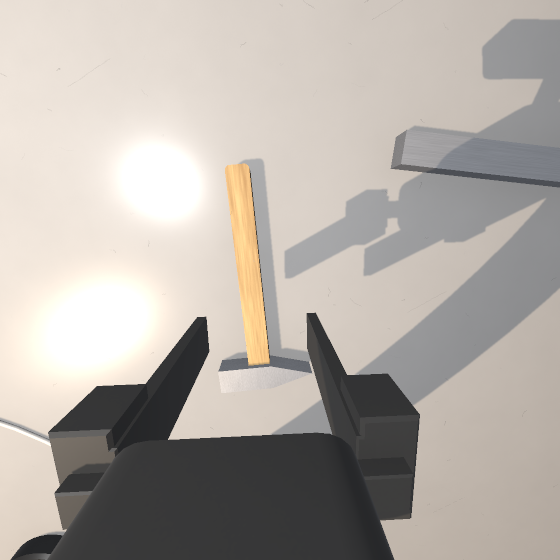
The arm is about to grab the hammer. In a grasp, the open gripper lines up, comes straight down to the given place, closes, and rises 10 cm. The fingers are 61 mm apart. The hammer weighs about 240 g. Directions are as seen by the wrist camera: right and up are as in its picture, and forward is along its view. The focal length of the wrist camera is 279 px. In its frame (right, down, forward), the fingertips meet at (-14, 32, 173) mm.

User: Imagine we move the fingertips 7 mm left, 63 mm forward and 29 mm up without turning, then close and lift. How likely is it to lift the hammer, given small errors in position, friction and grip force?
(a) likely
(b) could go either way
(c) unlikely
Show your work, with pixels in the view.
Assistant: Open fingertips: (219, 285) and (291, 282)
Their height above the table: 10 mm
Way in: clear.
The fingers overlap it by 6 mm from their tips.
Width at the pads: 18 mm
Once gripped, the pads press on it head-on.
Weight: about 240 g
Center of mass: (256, 361), 71 mm horizontally from the middle of where it's gripped
The pads can hold that.
Answer: a

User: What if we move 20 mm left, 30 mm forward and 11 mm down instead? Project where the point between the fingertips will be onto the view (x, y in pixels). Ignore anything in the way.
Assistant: (233, 340)

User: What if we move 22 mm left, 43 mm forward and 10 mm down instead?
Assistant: (233, 334)

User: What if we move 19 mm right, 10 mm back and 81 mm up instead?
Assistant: (288, 196)

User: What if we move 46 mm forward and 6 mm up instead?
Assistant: (262, 314)
